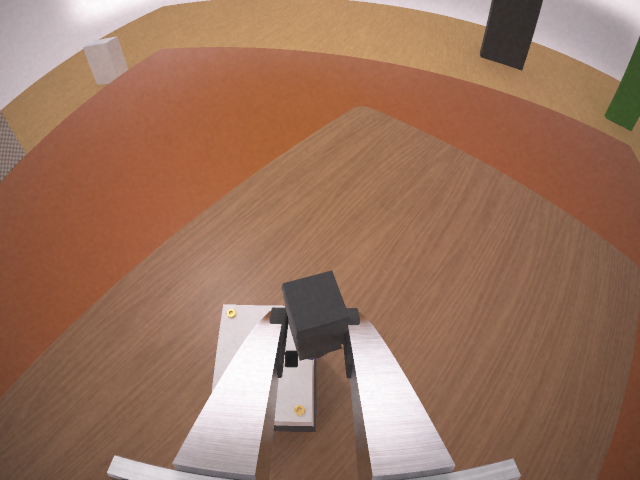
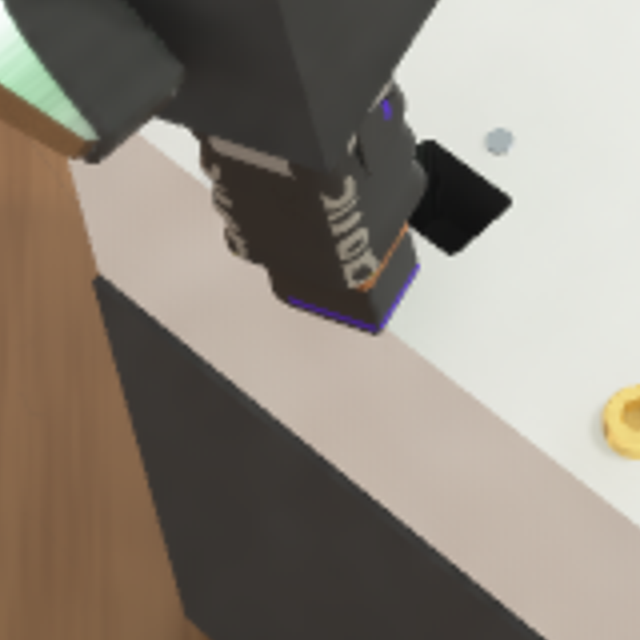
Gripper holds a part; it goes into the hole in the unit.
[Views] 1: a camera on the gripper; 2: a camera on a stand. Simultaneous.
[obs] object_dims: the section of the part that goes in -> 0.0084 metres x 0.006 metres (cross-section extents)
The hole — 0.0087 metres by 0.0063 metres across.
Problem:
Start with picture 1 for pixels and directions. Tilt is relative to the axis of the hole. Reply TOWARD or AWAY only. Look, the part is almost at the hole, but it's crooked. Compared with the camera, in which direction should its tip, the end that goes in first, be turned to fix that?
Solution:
TOWARD
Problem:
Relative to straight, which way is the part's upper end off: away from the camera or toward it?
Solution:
Its upper end is off toward the camera.
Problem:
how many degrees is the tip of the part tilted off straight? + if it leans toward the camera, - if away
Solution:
-3°
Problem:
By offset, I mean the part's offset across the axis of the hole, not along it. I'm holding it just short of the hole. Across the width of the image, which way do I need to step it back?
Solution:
To the left.
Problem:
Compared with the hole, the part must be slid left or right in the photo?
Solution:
Left
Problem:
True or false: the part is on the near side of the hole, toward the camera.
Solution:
False
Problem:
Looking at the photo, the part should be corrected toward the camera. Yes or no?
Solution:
Yes
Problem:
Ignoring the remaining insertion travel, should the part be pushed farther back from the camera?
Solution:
No.
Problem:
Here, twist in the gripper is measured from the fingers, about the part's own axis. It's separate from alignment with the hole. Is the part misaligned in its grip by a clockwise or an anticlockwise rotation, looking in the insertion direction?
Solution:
Anticlockwise
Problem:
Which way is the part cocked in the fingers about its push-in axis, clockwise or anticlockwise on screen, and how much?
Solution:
anticlockwise, 17°
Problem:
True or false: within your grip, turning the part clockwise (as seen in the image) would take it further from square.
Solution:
False
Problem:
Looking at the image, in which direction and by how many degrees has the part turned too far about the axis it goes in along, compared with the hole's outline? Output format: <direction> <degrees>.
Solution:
counterclockwise 17
